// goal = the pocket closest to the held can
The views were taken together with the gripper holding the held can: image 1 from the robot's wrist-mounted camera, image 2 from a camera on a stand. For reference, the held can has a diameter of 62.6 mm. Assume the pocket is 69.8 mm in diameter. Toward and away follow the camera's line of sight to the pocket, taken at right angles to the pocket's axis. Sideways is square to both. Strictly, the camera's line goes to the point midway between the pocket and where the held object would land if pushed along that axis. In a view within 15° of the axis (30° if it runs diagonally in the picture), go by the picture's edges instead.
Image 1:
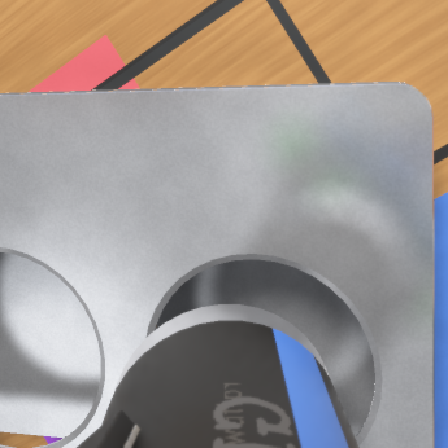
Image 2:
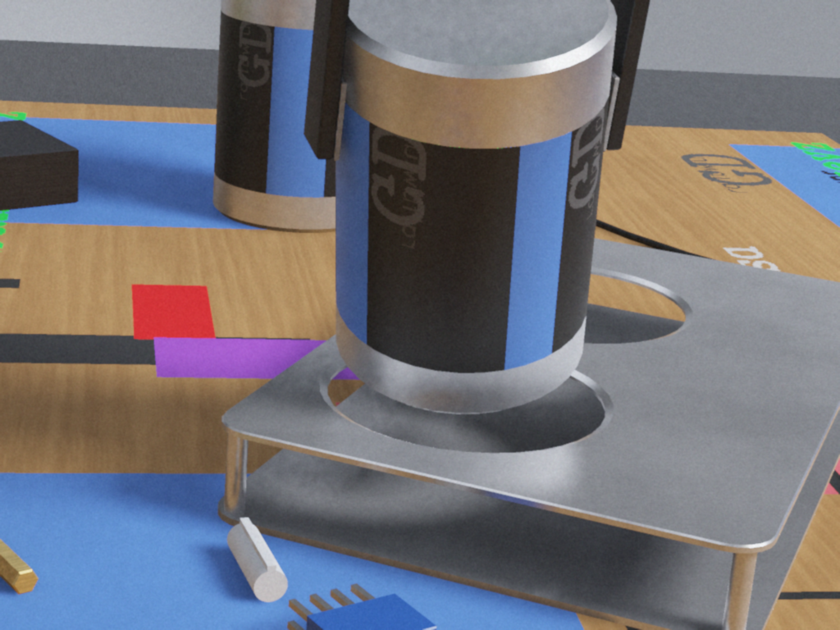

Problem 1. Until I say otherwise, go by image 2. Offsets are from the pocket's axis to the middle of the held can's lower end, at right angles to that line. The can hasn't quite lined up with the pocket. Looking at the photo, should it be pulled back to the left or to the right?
It should be pulled back to the right.

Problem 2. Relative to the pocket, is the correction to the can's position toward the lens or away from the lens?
Toward the lens

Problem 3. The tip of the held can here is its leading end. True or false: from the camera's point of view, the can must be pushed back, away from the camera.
False

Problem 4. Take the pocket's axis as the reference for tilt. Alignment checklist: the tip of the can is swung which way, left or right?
right

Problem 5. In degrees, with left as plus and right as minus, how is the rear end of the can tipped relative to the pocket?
+2°

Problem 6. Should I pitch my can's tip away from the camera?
No.

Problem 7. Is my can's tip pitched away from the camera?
Yes.
